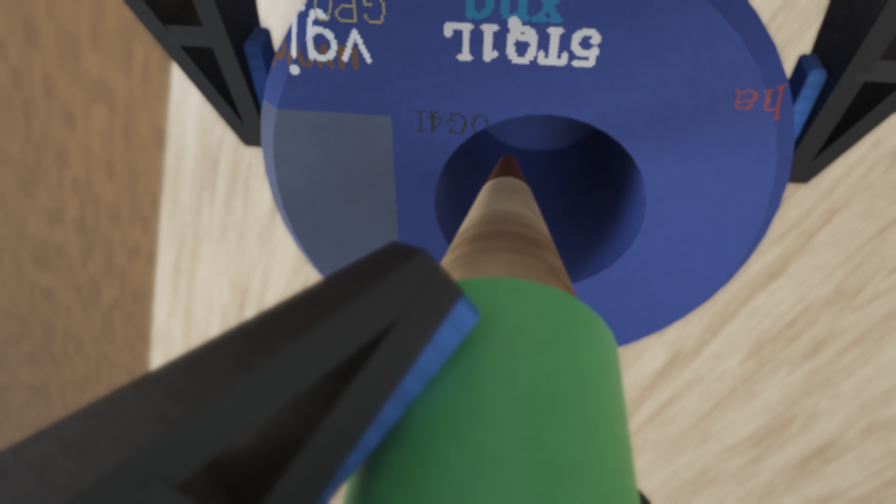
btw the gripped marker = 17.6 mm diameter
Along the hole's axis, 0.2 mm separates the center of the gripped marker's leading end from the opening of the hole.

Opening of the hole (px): (537, 210)
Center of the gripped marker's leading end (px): (508, 161)
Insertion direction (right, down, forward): [0.12, -0.62, 0.77]
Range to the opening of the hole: 7.3 cm
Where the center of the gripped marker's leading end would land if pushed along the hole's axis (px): (508, 160)
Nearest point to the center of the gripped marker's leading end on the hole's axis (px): (537, 210)
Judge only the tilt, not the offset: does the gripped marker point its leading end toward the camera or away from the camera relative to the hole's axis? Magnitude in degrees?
1° toward
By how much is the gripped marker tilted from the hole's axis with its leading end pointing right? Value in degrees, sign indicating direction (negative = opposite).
-1
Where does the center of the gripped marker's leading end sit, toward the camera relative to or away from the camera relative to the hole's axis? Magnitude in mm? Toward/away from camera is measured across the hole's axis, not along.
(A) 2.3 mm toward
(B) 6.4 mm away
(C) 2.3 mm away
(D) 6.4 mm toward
D
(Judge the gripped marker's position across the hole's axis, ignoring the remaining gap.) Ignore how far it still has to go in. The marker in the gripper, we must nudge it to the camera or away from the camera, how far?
Away from the camera, 6.4 mm.
